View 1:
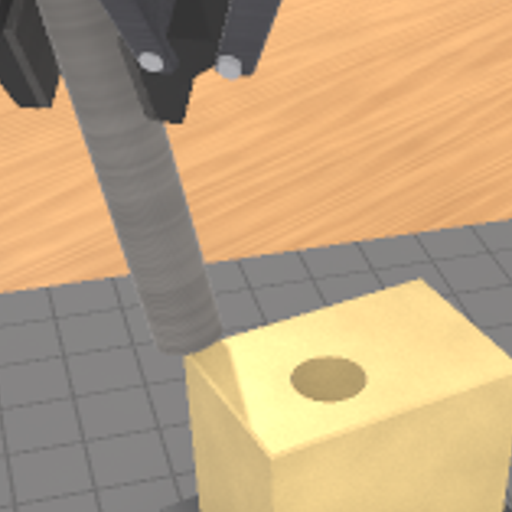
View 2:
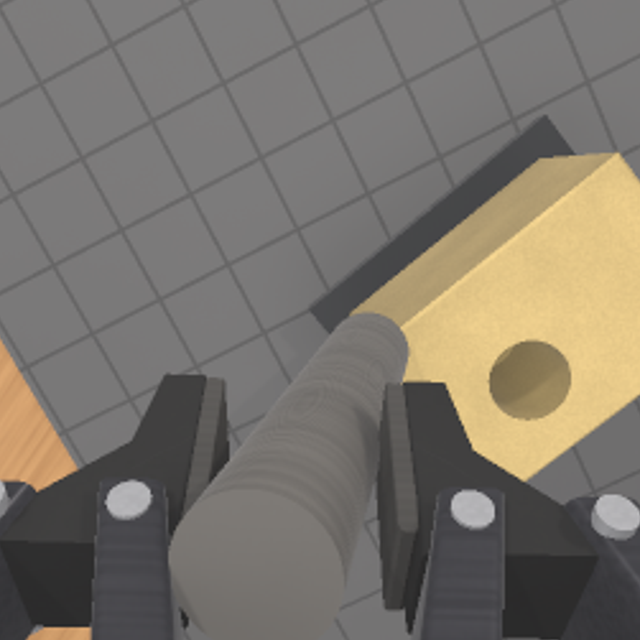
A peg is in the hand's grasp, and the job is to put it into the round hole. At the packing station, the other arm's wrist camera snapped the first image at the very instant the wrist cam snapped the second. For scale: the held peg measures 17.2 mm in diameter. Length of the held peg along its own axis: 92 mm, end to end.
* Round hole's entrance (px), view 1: [328, 378]
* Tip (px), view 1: [188, 335]
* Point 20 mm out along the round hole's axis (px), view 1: [329, 305]
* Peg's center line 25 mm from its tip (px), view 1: [159, 242]
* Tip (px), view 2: [368, 351]
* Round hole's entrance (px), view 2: [530, 380]
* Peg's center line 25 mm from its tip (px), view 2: [352, 383]
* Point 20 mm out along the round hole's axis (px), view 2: [559, 408]
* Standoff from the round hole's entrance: 2.7 mm
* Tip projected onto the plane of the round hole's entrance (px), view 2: [367, 349]
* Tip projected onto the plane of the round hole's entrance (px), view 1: [189, 344]

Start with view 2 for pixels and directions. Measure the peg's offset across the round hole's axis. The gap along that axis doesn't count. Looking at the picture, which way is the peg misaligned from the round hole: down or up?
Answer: Up

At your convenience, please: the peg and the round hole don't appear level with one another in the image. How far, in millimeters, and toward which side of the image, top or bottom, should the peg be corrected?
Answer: Toward the bottom, 7.2 mm

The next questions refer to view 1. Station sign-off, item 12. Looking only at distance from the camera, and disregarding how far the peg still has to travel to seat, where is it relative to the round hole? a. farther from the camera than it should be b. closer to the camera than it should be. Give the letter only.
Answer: a

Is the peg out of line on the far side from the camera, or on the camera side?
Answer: On the far side from the camera, 15.8 mm.

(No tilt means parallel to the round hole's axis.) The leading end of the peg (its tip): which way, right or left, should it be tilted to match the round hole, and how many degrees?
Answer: Left, 11°

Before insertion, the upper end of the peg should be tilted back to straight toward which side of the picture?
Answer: Right
